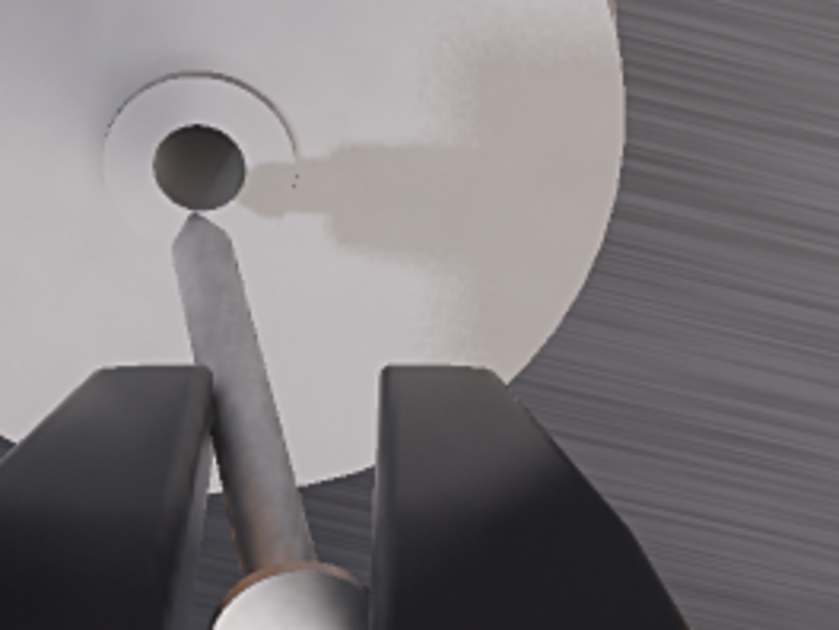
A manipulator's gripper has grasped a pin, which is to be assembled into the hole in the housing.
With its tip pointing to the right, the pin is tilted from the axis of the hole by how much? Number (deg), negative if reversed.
-10.2
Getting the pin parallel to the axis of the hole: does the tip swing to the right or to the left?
right
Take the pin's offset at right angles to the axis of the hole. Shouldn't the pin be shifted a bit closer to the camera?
Yes
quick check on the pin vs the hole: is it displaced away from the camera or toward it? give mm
away from the camera, 1.2 mm
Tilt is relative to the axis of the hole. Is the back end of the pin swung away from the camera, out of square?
No
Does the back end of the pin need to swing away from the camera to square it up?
Yes
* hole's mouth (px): [199, 168]
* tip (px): [193, 215]
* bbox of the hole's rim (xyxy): [153, 124, 246, 211]
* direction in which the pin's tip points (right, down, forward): [-0.17, -0.47, 0.86]
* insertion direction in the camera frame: [0.02, -0.49, 0.87]
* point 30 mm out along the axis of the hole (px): [149, 376]
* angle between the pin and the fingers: 9.7°
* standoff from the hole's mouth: 4.8 mm
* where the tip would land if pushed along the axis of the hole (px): [200, 186]
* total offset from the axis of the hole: 1.3 mm
